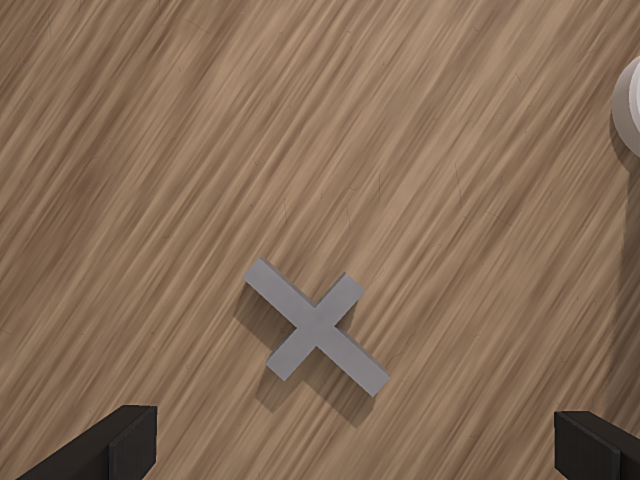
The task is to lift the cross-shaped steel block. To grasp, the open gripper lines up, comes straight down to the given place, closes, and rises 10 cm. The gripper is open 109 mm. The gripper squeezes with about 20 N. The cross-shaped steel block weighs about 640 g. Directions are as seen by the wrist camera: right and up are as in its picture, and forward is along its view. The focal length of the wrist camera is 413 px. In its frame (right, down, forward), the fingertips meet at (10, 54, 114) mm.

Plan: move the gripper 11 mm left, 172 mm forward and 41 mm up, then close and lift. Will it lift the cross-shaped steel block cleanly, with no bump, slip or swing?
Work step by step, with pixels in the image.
Open fingertips: (239, 257) and (397, 259)
Their height above the table: 13 mm
Way in: clear.
The fingers overlap it by 13 mm from their tips.
They only catch its edge, so the first finger pushes it aside.
Answer: No

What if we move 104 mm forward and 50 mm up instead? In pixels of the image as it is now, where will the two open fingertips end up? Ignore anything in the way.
(234, 247) and (442, 249)

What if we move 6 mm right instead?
(177, 433) and (573, 439)
